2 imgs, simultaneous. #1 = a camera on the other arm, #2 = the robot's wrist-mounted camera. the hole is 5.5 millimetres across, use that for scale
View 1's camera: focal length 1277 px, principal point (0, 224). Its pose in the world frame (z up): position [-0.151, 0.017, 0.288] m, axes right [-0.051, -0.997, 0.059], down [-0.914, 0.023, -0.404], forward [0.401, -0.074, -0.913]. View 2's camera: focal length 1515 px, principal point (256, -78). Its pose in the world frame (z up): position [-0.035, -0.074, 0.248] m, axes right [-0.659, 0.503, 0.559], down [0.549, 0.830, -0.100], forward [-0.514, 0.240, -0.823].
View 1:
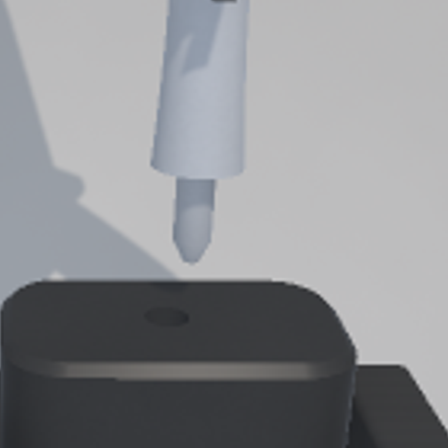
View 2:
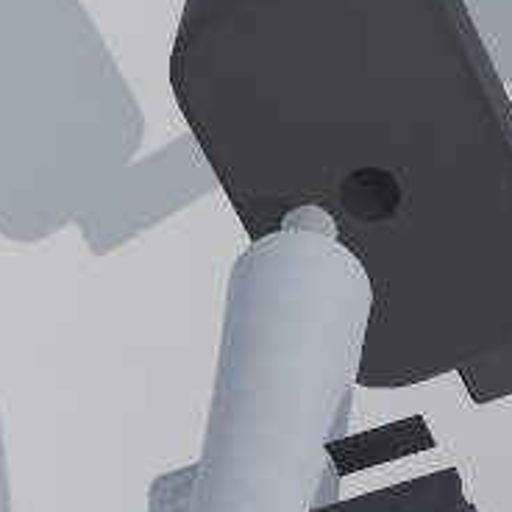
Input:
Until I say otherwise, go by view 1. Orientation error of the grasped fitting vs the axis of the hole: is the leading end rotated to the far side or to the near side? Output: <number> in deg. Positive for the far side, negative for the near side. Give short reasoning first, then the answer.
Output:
Leading end at (190, 260)
30 mm back along its center line: (207, 24)
If it were straight, that would be at (206, 27)
The difference has a component of 4.2 px to the far side
At about 2.0 px/mm, that's 4.2 / 2.0 = 2.1 mm
Its back end leans asin(2.1 / 30) = 4° that way, so its leading end points to the near side
Answer: -4
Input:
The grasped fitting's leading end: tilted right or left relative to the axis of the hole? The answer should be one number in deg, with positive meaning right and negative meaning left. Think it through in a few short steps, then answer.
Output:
Leading end at (190, 260)
30 mm back along its center line: (207, 24)
If it were straight, that would be at (206, 27)
The difference has a component of 0.2 px right
At about 8.56 px/mm, that's 0.2 / 8.56 = 0.0 mm
Its back end leans asin(0.0 / 30) = 0° that way
Answer: 0
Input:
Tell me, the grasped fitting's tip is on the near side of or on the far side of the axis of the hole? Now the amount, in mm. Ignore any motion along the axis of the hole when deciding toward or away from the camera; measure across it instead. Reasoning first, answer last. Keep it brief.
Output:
View 1: leading end at (190, 260), hole at (166, 316)
View 2: leading end at (311, 214), hole at (370, 194)
Let g be the gap along the axis, d the offset away from view 1's camera, and s the offset to the right in view 1
s ≈ 2.5 mm
In view 1 it looks 7.3 mm out along the axis: 0.9 g + 0.45 d = 7.3
In view 2 it looks -5.1 mm across the axis (right is positive): -0.97 d - 0.23 s = -5.1
Solving: g = 5.8 mm, d = 4.7 mm
Answer: far side, 4.7 mm
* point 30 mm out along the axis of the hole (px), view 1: (181, 85)
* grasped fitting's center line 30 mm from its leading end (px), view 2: (275, 436)
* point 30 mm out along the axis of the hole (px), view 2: (378, 394)
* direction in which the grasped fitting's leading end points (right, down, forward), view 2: [0.12, -0.32, 0.94]
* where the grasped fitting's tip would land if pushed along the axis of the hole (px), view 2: (312, 183)
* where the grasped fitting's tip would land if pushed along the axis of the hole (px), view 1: (187, 302)
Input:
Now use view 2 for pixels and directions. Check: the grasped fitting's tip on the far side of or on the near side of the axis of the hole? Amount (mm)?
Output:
near side, 1.1 mm
